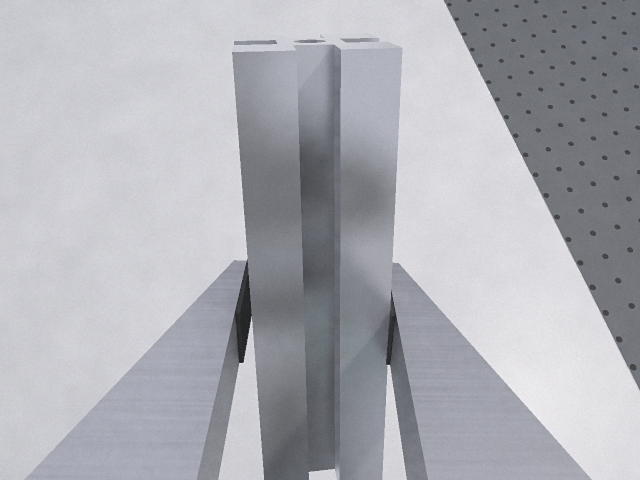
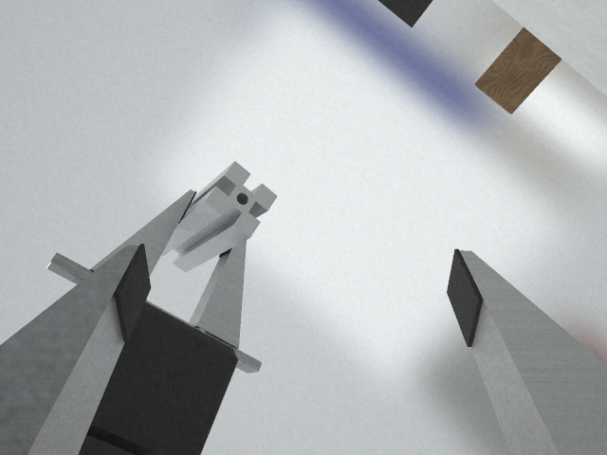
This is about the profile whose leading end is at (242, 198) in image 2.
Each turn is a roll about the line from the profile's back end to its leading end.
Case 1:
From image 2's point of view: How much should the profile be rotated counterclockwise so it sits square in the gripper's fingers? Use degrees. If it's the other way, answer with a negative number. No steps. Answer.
7
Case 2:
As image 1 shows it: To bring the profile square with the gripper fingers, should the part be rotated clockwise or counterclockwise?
Clockwise
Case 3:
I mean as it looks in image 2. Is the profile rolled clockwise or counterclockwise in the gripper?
Clockwise
